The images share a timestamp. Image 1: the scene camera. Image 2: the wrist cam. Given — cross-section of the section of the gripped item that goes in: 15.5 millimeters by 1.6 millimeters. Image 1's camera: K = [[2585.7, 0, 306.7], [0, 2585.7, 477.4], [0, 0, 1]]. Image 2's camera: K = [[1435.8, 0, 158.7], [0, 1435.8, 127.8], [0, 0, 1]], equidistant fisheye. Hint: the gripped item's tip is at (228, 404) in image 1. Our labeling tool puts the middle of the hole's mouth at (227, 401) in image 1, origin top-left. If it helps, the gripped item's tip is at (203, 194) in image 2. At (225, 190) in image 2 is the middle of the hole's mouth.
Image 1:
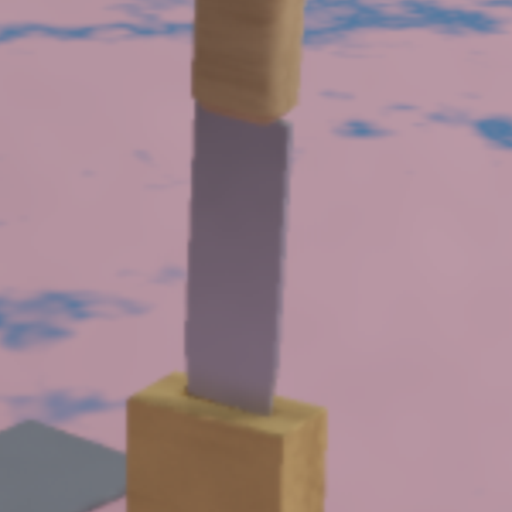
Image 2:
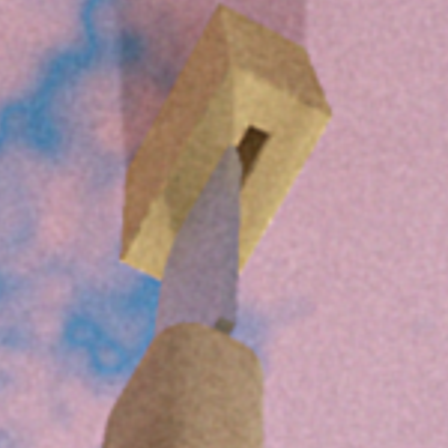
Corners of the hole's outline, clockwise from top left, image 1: (176, 392), (185, 387), (279, 410), (270, 416)
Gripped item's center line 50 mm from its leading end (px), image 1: (245, 84)
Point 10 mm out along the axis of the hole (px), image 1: (228, 339)
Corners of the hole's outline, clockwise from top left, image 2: (249, 124), (270, 134), (201, 253), (181, 244)
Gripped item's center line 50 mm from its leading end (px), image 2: (182, 413)
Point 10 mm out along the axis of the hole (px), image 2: (229, 220)
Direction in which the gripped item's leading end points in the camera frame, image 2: [0.06, -0.32, 0.94]
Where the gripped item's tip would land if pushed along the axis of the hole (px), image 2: (203, 193)
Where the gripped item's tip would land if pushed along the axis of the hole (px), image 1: (228, 407)

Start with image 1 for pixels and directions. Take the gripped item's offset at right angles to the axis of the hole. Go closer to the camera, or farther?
Farther.

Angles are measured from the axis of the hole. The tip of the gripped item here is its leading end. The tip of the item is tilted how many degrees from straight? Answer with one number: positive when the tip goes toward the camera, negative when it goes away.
-4°

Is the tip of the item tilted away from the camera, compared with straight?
Yes

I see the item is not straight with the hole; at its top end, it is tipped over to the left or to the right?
It is tipped to the right.

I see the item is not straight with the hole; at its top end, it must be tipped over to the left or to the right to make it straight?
It must be tipped to the left.

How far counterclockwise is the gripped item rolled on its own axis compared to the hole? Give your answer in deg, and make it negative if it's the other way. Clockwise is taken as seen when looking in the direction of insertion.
0

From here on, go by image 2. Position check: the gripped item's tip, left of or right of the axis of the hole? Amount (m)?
Left, 0.0025 m

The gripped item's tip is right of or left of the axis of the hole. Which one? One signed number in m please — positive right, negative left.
-0.0025

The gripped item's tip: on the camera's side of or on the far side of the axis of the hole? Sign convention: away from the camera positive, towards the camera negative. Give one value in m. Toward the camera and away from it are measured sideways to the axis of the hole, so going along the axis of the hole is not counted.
0.0001
